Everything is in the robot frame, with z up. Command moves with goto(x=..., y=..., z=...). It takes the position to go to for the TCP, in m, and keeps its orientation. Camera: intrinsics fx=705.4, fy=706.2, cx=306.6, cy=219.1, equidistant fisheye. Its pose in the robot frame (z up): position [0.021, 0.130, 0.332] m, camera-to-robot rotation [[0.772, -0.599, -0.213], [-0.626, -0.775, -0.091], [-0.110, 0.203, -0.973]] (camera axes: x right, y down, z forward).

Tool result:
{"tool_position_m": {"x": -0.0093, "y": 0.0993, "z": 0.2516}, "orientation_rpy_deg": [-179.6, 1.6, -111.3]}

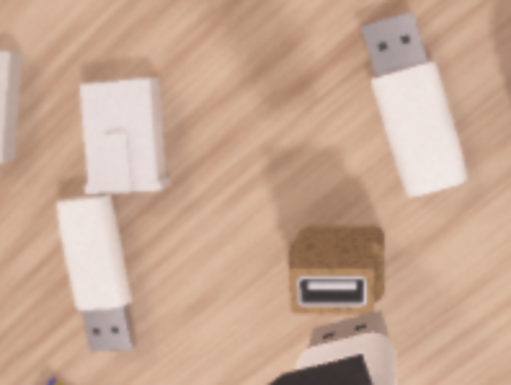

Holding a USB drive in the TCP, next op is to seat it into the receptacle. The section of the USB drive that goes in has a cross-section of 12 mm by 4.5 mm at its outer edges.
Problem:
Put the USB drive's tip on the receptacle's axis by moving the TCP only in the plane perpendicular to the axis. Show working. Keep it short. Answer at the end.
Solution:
Now at {"x": -0.0093, "y": 0.0993, "z": 0.2516}
Move by {"x": -0.0038, "y": 0.0029, "z": 0.0000}
x: -0.0093 - 0.0038 = -0.0131
y: 0.0993 + 0.0029 = 0.1022
z: 0.2516 + 0.0000 = 0.2516
Answer: goto(x=-0.0131, y=0.1022, z=0.2516)
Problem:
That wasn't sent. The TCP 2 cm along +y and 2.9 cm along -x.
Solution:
goto(x=-0.0383, y=0.1193, z=0.2516)
